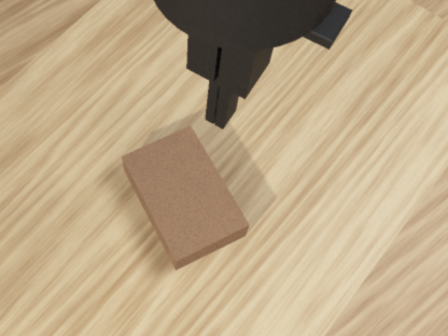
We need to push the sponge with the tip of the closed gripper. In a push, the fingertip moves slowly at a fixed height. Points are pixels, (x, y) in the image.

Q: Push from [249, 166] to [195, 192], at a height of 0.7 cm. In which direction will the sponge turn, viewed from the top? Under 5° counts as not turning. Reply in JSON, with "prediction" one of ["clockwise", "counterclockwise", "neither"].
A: {"prediction": "neither"}
